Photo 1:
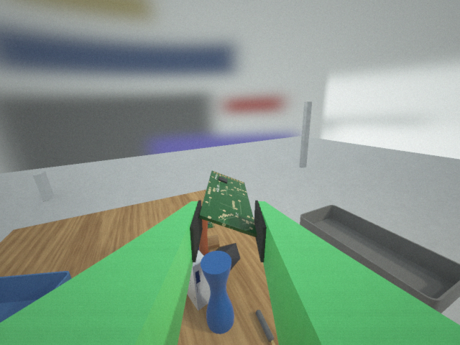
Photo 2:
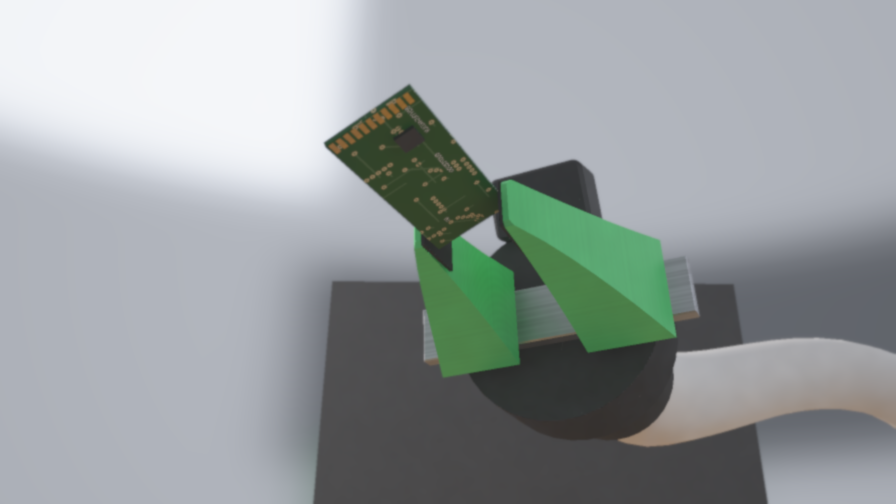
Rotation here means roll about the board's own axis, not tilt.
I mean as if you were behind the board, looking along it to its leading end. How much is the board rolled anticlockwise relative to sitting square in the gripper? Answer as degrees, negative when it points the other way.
-21

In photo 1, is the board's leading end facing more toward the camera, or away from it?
away

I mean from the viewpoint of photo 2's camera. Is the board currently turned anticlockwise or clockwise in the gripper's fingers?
anticlockwise
